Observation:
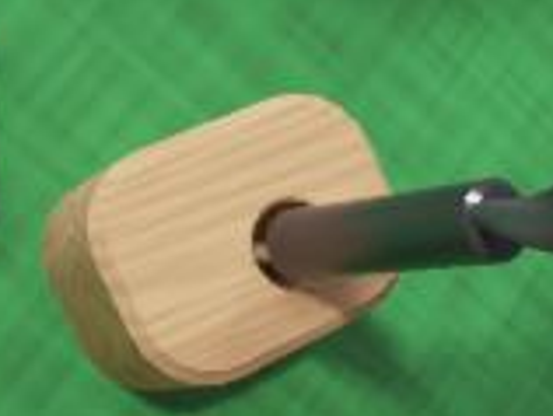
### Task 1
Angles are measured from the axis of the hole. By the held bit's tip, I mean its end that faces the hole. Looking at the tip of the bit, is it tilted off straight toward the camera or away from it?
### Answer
Toward
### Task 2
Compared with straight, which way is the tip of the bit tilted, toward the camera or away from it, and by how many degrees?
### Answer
Toward the camera, 7°
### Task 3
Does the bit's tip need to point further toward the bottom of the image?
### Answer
Yes
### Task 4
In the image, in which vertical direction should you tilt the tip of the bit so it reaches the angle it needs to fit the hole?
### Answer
Down
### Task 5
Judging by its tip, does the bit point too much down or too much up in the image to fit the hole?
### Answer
up
